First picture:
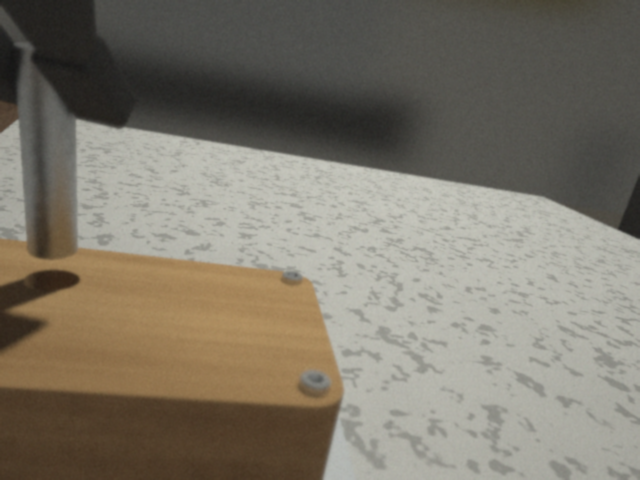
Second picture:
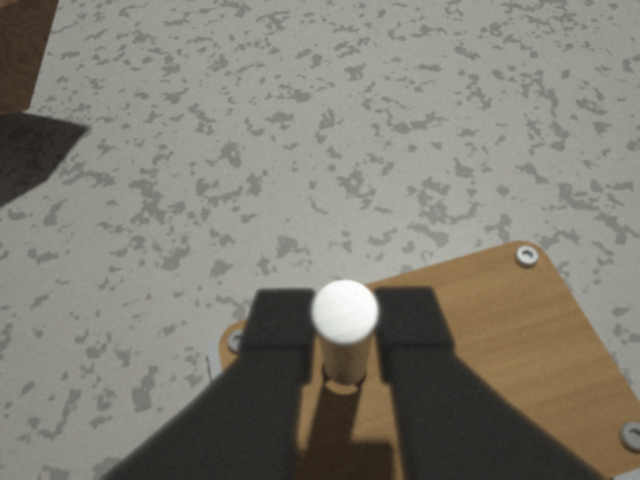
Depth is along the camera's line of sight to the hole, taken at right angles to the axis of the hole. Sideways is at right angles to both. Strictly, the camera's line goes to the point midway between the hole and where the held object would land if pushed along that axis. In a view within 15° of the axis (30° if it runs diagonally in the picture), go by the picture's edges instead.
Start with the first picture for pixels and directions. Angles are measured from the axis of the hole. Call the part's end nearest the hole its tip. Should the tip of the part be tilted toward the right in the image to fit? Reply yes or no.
no
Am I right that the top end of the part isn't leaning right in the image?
Yes
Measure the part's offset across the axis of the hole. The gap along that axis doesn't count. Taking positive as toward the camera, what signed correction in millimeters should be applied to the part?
-1.0 mm
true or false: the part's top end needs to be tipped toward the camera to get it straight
false
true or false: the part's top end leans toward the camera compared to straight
true
